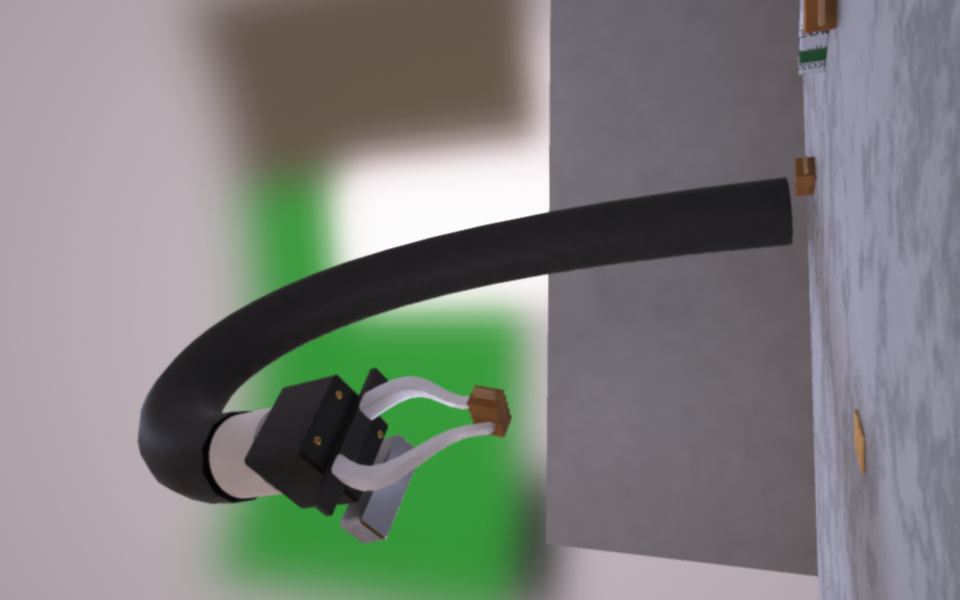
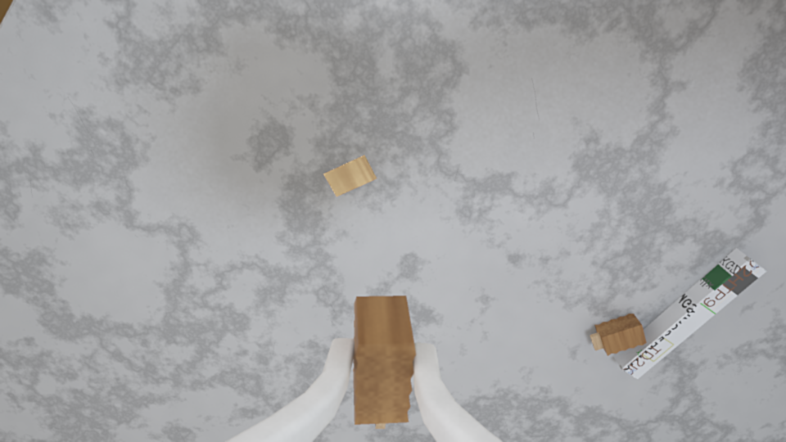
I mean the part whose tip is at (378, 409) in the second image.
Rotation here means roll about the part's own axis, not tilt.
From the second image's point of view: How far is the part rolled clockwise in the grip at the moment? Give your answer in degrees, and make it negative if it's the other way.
-6.9
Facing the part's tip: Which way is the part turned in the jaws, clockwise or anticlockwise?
clockwise
